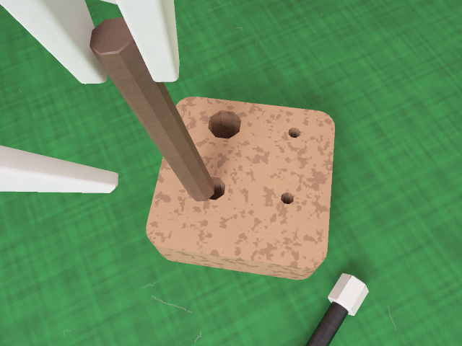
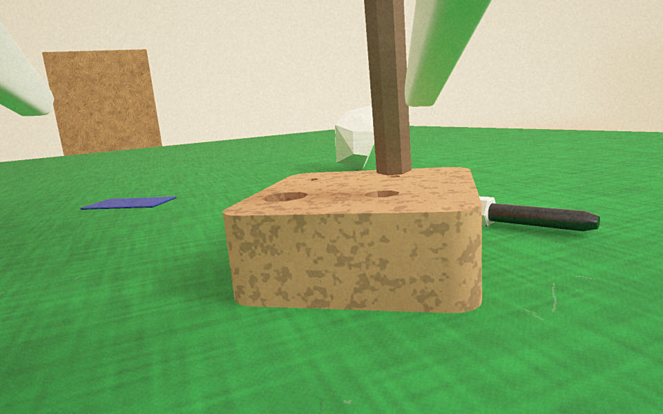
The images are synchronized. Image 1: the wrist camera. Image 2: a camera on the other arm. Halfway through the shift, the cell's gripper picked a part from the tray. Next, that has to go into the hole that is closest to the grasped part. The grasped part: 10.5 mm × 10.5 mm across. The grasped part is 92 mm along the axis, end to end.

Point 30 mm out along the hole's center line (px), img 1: [207, 158]
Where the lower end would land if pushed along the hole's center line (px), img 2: [394, 195]
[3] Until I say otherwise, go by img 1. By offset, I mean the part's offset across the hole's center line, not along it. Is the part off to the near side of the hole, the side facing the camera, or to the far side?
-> near
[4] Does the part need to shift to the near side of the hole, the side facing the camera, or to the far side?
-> far
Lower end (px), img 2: [393, 170]
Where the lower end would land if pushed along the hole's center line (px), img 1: [203, 196]
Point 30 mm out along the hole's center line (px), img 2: [376, 98]
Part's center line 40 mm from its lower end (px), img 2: [385, 31]
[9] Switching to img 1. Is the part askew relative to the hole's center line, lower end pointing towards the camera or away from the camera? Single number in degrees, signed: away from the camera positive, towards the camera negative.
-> -3
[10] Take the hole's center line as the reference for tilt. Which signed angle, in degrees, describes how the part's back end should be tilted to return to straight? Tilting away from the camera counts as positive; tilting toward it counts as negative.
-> -3°
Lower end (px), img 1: [202, 189]
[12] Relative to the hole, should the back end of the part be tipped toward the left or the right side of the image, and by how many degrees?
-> Toward the right side, 7 degrees
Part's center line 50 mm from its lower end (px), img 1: [167, 130]
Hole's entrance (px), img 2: [381, 193]
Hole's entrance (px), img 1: [212, 188]
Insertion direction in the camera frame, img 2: [0.08, 0.97, 0.23]
